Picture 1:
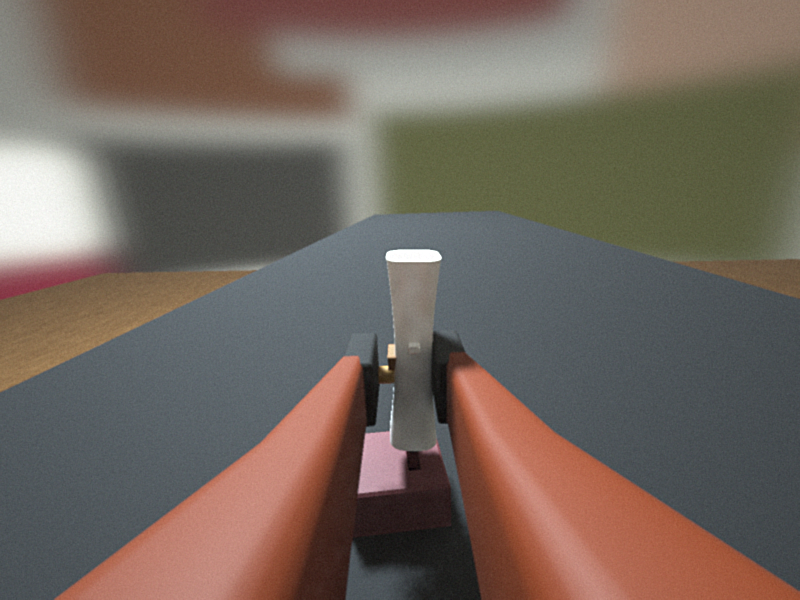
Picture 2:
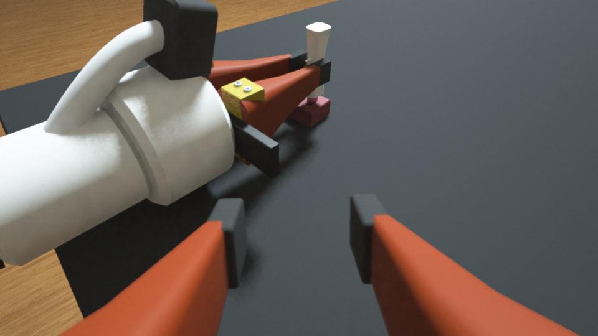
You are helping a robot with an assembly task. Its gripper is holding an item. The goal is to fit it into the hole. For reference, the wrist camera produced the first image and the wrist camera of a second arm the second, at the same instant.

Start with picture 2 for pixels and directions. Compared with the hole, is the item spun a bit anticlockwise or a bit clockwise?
clockwise
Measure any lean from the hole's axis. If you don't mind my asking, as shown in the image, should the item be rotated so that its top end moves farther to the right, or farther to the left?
Its top end should move 2° farther to the left.
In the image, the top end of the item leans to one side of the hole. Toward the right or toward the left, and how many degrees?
Toward the right, 2°
